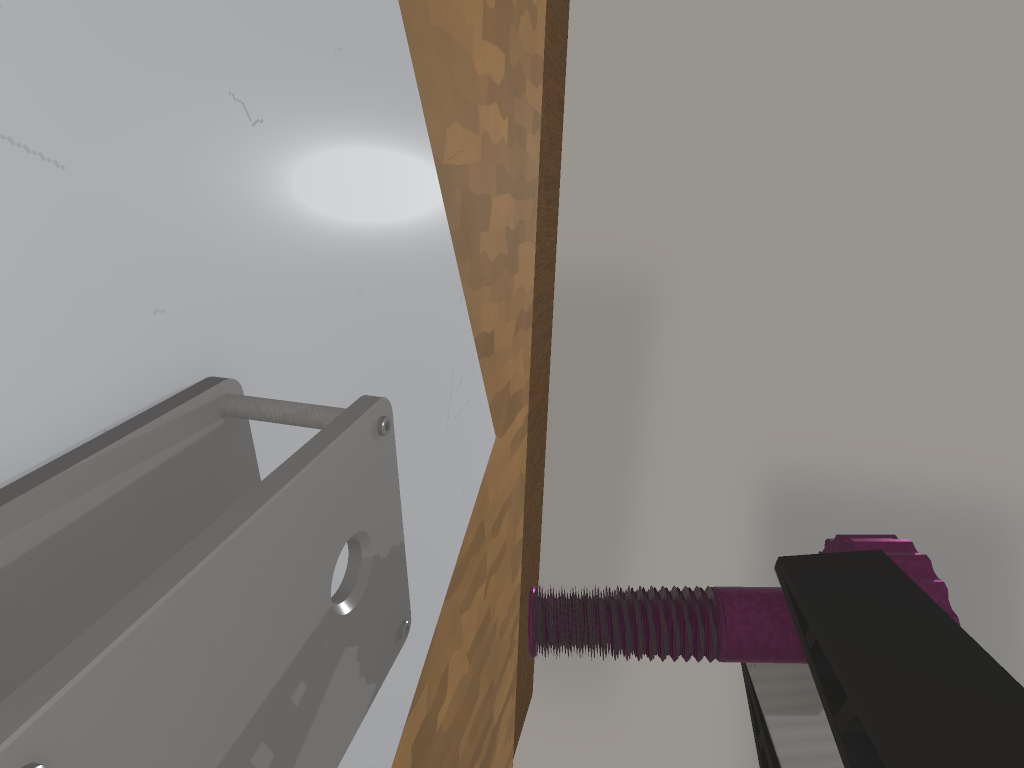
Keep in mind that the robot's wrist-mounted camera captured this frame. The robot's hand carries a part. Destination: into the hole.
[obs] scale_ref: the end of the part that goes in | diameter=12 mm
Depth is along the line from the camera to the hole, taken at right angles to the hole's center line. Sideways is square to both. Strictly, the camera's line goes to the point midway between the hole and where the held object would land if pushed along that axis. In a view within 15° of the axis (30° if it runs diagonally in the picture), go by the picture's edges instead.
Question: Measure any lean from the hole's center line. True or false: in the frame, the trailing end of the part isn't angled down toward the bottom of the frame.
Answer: True
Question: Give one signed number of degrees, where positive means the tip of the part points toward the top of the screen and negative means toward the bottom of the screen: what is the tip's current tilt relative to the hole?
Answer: -10
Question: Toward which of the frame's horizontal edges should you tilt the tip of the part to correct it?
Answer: Toward the top edge
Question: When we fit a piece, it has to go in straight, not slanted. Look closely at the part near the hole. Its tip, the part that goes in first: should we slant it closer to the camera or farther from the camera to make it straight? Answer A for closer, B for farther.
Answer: B
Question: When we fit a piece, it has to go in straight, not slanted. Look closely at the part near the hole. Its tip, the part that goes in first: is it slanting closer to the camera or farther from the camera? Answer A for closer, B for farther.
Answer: A
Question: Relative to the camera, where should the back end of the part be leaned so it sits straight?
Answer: Toward the camera
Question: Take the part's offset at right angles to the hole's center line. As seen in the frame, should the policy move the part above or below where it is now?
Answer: Above
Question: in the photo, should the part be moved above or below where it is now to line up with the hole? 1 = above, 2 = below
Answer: 1
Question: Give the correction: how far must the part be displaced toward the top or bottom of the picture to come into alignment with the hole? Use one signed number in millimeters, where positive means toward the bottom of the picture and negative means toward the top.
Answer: -2.3 mm
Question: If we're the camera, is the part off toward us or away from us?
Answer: toward us
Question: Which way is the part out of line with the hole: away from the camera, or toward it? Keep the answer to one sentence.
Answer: It is out of line toward the camera.
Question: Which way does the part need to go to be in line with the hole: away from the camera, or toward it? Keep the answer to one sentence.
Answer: It needs to go away from the camera.
